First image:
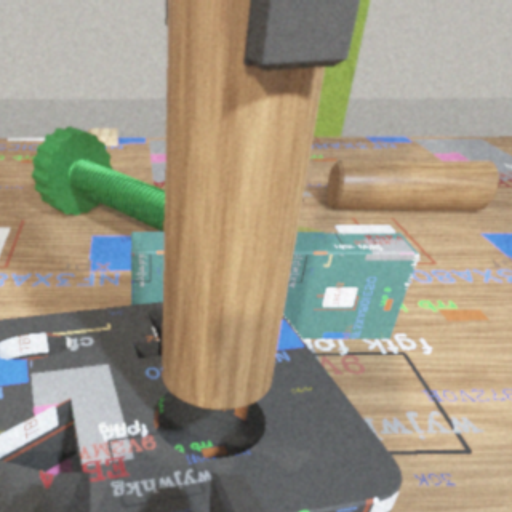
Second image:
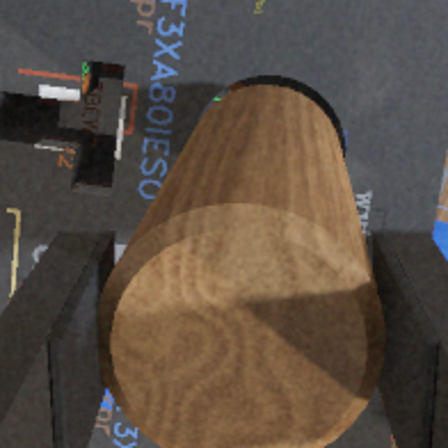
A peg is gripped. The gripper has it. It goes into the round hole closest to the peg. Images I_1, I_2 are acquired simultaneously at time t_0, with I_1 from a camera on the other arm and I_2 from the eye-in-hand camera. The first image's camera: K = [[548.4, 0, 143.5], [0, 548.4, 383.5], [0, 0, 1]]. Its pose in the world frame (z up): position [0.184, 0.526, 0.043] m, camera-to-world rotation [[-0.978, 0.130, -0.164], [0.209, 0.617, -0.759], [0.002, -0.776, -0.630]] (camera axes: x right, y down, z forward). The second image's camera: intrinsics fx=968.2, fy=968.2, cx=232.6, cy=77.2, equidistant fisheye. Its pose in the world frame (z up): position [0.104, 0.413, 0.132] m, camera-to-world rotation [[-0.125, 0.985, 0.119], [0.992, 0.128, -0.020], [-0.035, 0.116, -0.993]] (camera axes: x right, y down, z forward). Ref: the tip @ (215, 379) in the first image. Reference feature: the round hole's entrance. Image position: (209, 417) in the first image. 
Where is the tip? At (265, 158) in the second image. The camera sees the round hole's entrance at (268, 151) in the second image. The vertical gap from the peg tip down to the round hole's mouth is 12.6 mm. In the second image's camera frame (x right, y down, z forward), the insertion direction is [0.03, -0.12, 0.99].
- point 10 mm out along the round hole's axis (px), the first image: (212, 389)
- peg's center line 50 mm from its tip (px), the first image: (232, 192)
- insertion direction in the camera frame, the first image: [0.00, 0.78, 0.63]
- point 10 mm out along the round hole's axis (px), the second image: (268, 161)
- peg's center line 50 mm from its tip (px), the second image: (255, 229)
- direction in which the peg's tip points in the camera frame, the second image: [0.06, -0.12, 0.99]
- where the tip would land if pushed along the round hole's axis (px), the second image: (265, 146)
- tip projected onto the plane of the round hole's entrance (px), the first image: (211, 414)

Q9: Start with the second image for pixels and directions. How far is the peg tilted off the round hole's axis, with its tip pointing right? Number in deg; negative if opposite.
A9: 1

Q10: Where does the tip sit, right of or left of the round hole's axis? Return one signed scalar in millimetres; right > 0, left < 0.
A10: -1

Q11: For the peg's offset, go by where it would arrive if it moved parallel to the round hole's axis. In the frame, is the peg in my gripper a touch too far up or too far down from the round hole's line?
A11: up

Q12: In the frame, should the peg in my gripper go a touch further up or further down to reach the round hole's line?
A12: down
